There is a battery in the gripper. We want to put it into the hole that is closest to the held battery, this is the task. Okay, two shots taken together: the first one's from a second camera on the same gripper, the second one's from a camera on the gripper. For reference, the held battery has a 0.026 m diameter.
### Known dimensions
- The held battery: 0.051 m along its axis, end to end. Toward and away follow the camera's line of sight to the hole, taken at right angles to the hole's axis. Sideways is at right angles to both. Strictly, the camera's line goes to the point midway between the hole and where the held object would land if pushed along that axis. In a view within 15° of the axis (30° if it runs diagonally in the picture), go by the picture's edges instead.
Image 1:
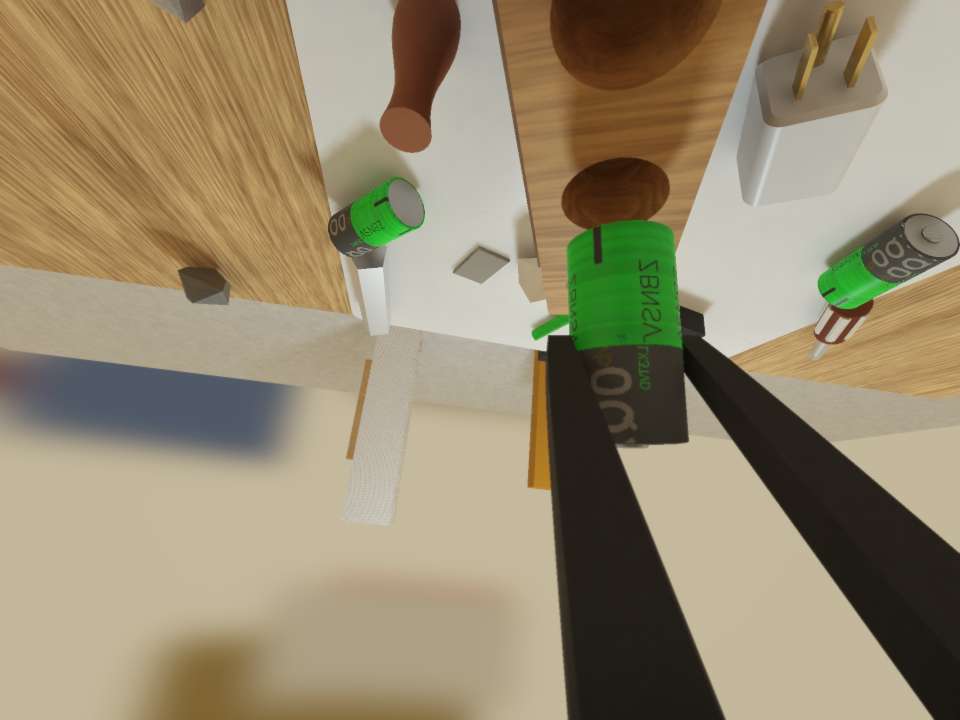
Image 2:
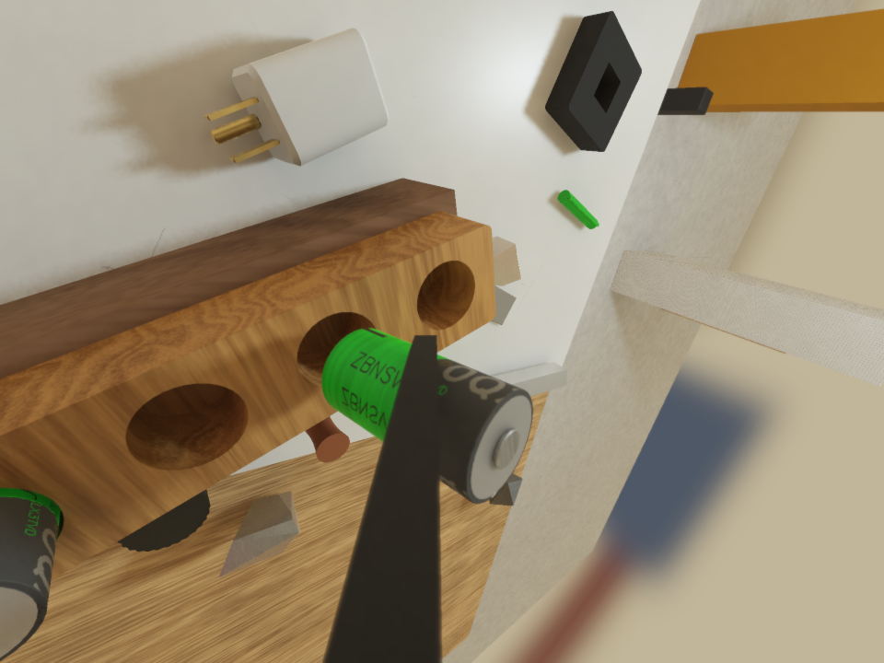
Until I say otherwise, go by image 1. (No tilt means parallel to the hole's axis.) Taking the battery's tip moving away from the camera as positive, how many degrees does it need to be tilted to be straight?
12°
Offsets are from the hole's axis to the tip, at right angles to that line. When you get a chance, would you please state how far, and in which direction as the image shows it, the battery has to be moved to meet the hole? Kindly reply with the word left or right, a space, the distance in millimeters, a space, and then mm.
left 1 mm
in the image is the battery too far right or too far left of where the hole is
too far right
